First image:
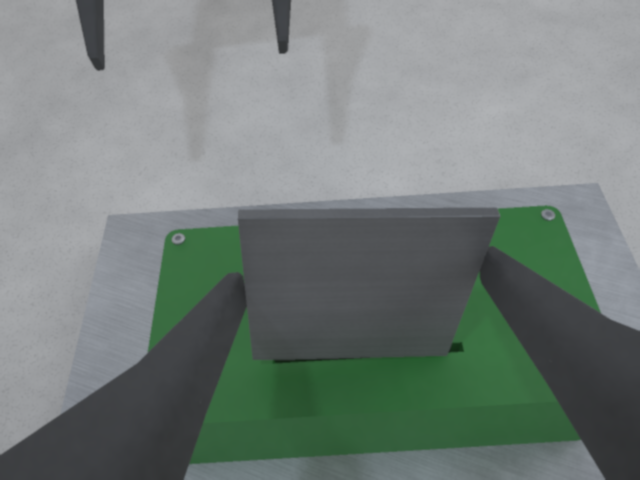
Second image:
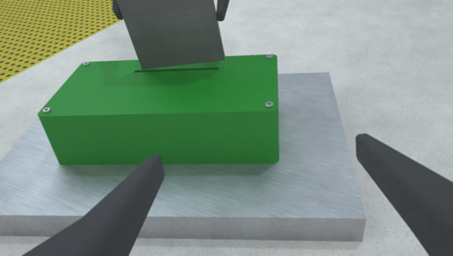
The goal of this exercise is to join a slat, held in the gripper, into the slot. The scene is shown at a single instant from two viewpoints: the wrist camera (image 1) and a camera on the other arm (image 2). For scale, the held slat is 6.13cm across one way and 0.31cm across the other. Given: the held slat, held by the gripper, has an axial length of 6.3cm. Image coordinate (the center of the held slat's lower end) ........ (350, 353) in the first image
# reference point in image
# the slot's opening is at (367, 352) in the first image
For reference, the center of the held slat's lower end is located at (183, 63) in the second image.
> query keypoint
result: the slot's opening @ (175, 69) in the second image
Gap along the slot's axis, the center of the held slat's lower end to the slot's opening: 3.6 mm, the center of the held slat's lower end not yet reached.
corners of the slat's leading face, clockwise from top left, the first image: (253, 351), (444, 347), (446, 356), (252, 360)
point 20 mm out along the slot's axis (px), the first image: (369, 322)
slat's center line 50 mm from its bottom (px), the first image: (364, 250)
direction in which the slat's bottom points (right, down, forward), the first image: [-0.03, 0.68, 0.74]
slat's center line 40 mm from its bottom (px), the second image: (168, 10)
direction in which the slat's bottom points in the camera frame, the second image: [0.17, 0.76, 0.63]
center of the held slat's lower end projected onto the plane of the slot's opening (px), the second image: (184, 68)
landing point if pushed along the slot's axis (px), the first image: (350, 359)
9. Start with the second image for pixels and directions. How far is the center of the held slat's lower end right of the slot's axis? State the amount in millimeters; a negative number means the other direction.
6.0
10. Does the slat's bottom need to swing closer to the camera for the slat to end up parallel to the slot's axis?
yes
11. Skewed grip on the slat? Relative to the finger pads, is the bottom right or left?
right
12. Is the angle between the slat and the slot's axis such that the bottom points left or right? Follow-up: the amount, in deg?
right, 5.8 deg
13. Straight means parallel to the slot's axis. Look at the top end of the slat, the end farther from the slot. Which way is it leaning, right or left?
Left
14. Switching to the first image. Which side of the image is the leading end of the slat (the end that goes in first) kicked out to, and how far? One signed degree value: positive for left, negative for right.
4.3°
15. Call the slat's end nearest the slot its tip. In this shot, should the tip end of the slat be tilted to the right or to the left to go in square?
It should be tilted to the right.
